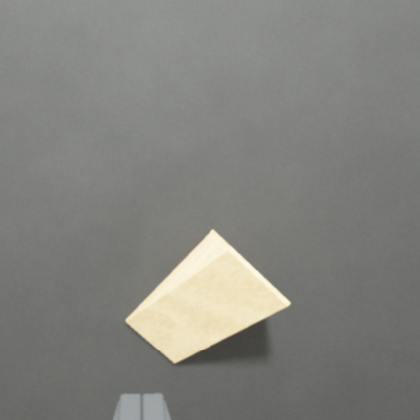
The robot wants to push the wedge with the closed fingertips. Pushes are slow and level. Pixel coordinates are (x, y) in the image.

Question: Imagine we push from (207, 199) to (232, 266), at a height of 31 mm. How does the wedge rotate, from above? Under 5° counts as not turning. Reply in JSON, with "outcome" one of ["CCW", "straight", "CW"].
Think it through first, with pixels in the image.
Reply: In the image, it goes mostly down.
The center of mass is at (210, 293). Projected to the push's height, it's at (215, 302).
The push's line passes right of the center of mass.
Pushing down, right of the center of mass, turns it clockwise.
Answer: {"outcome": "CW"}
